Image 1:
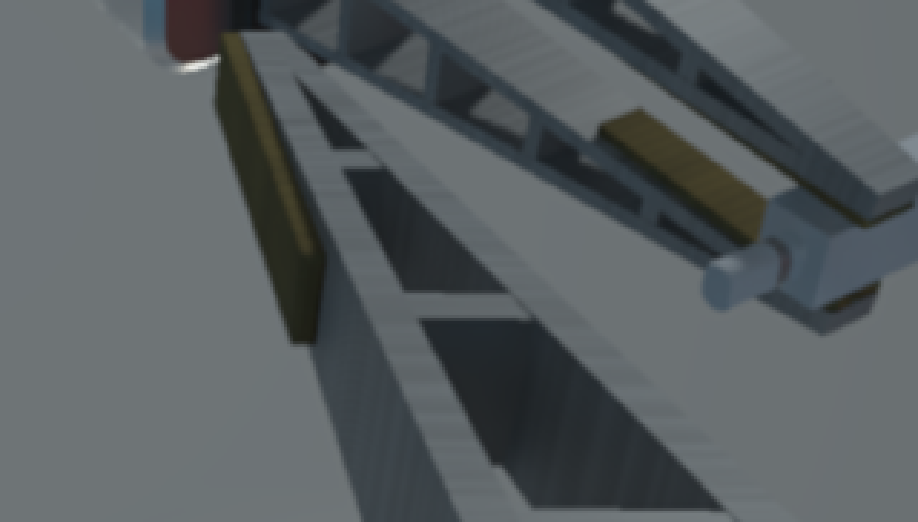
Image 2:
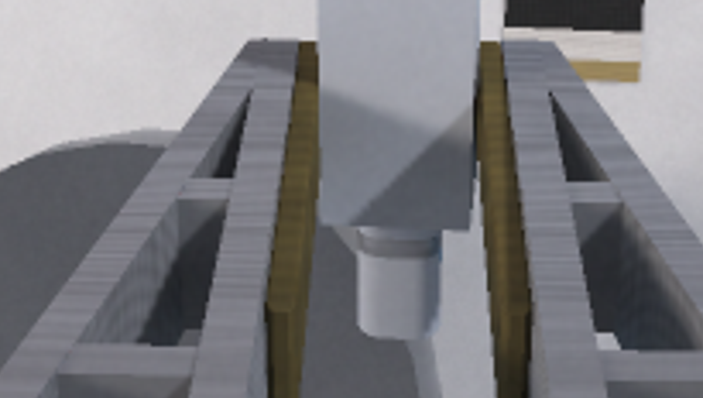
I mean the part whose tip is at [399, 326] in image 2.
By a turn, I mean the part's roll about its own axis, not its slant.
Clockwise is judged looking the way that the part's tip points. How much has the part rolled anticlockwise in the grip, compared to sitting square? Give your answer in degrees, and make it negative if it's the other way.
-4.8
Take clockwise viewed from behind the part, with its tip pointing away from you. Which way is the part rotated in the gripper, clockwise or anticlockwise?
clockwise
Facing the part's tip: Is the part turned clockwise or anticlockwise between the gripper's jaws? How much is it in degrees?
4.8° anticlockwise
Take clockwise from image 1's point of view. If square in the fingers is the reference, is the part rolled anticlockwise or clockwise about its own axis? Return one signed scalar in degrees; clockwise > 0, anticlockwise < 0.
-4.8
